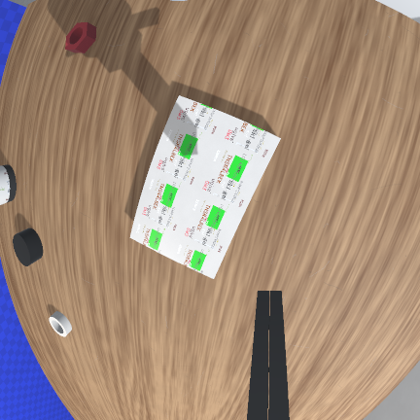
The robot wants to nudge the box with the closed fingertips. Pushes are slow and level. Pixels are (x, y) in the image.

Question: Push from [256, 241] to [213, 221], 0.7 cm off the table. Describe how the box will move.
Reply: It slides, and turns clockwise by about 10° (seen from above).
